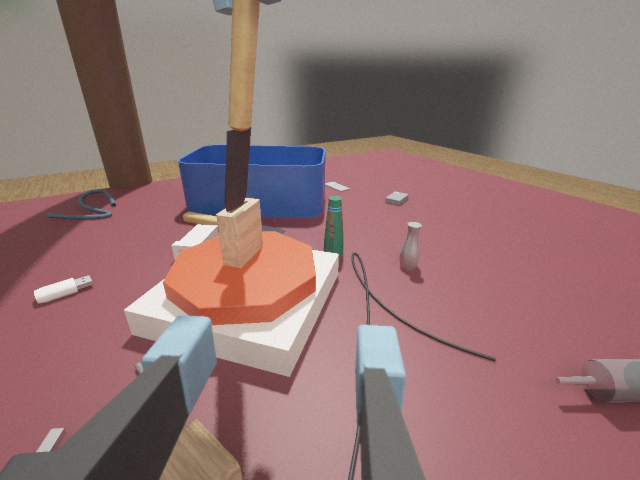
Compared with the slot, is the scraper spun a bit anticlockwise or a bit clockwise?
clockwise
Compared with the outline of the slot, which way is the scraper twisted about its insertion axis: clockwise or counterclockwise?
It's twisted clockwise.
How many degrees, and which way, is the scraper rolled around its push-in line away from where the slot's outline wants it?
5° clockwise.
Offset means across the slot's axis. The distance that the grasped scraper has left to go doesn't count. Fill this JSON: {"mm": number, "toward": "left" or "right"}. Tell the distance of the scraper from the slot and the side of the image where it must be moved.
{"mm": 2.8, "toward": "right"}
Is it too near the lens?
Yes
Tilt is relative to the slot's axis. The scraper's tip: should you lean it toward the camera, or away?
toward
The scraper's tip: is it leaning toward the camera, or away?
away
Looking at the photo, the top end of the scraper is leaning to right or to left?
right
